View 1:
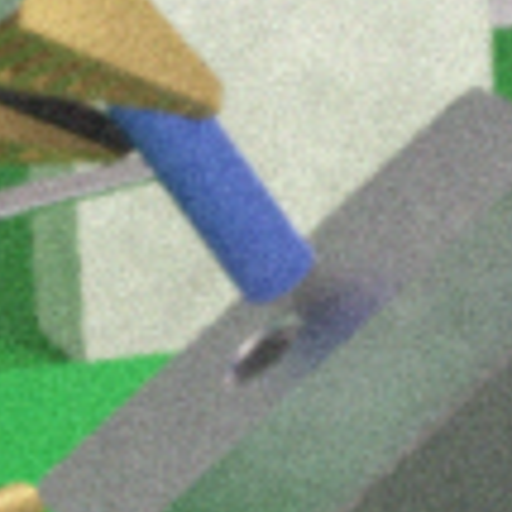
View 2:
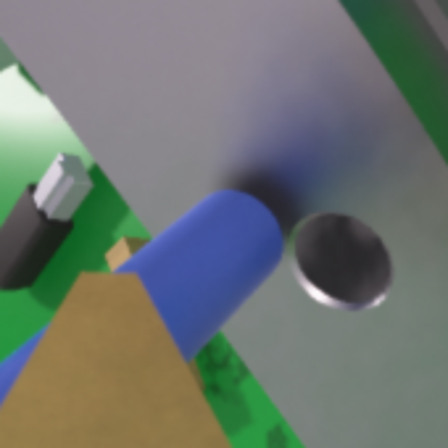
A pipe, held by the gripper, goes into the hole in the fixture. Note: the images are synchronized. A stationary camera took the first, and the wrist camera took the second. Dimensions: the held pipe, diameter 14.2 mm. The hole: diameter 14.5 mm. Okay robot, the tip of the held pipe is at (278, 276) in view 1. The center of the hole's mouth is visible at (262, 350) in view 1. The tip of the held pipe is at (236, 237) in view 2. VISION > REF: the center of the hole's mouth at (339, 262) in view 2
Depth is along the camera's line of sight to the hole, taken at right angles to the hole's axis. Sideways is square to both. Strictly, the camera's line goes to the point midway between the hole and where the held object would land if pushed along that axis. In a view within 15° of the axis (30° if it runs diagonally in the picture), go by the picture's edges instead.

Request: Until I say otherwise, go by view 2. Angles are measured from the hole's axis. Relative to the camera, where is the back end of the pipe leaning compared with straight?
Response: Toward the camera
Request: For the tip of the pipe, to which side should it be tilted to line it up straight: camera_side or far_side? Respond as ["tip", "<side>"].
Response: ["tip", "camera_side"]
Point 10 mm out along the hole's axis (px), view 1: (225, 307)
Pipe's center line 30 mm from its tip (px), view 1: (181, 141)
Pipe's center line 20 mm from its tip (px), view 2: (165, 303)
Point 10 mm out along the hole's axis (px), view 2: (312, 300)
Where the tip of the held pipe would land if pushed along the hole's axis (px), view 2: (250, 222)
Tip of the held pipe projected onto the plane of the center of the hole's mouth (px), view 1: (294, 295)
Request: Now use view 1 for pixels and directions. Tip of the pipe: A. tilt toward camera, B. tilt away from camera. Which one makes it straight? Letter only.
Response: A
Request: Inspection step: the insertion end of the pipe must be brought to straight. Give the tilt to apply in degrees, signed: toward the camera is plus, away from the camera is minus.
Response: 4°
